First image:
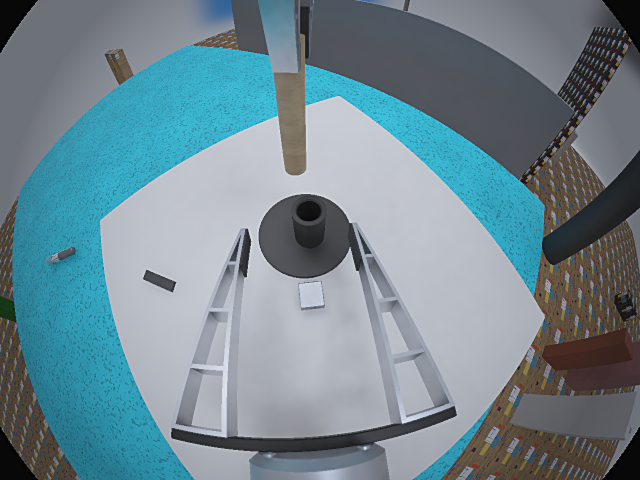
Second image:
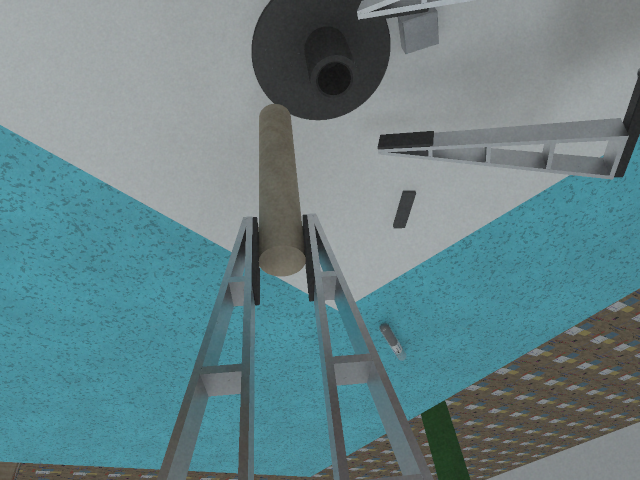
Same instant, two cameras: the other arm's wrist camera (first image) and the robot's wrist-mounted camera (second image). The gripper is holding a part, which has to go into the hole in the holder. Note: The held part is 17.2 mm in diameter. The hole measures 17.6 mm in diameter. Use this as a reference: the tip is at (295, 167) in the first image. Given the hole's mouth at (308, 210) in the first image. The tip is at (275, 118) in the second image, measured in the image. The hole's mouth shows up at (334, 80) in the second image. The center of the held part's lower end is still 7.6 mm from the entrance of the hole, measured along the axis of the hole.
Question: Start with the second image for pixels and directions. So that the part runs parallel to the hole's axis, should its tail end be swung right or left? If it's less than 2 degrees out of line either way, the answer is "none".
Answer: none
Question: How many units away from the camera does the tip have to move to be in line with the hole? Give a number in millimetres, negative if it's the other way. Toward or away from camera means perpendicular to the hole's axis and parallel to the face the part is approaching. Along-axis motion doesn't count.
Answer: -12
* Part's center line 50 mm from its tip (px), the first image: (291, 115)
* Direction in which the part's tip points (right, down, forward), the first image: [-0.03, 0.42, 0.91]
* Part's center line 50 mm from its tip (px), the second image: (277, 175)
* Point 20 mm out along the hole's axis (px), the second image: (339, 98)
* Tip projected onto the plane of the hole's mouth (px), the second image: (274, 111)
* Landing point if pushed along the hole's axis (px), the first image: (296, 173)
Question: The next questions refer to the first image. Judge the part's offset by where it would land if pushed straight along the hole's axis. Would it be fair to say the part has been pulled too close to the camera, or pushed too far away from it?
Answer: pushed
